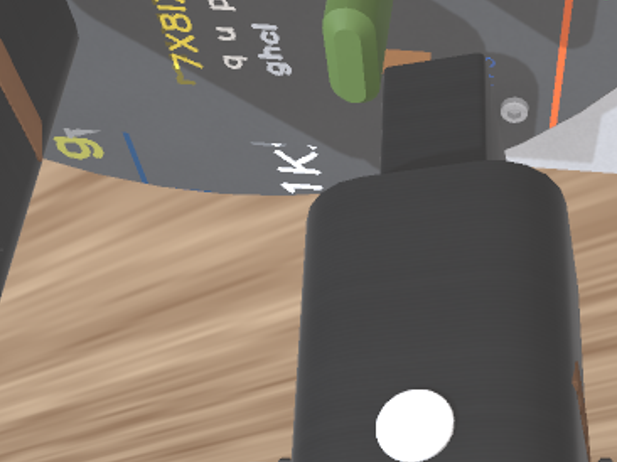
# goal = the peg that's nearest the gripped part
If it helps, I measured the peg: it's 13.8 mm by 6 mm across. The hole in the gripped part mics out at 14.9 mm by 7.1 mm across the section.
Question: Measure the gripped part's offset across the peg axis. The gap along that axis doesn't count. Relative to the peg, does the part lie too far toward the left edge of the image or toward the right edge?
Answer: It lies too far toward the right edge.

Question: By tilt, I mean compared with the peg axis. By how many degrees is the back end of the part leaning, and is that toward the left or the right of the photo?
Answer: 5°, toward the right.

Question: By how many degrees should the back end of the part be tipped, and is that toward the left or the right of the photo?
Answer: 5°, toward the left.

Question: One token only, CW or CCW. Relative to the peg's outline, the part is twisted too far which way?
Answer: CCW

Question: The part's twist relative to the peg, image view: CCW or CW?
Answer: CCW
